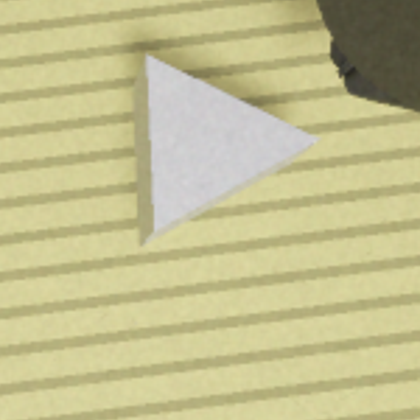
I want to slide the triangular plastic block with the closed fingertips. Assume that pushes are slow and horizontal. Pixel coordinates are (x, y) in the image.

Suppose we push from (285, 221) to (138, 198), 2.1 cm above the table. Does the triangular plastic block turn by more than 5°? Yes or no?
Yes
